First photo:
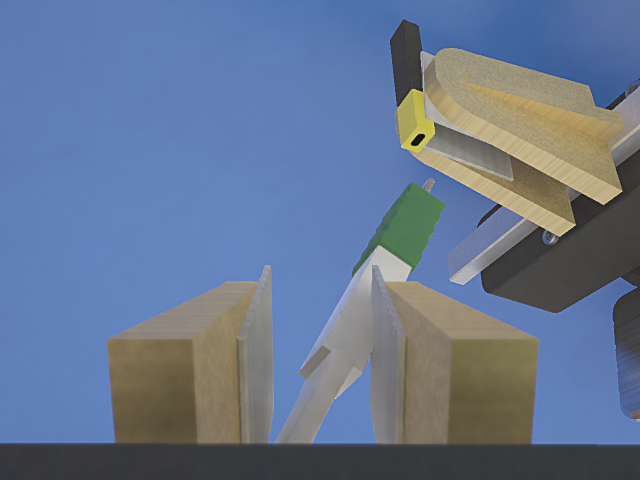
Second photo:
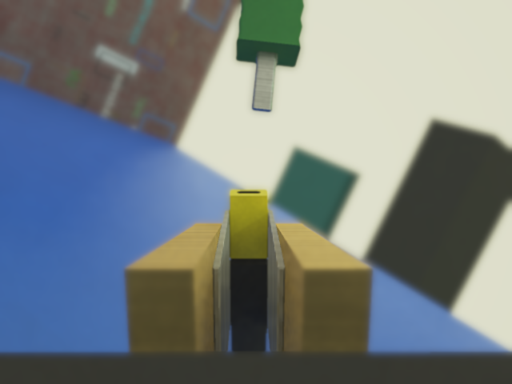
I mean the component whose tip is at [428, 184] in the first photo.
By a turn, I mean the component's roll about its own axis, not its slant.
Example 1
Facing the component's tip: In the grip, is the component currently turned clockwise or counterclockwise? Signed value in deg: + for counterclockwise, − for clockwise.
27

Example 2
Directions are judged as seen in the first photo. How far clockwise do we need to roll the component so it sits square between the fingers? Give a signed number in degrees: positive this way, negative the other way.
-27

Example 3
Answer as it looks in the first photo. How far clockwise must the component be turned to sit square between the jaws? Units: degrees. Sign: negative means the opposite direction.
-27
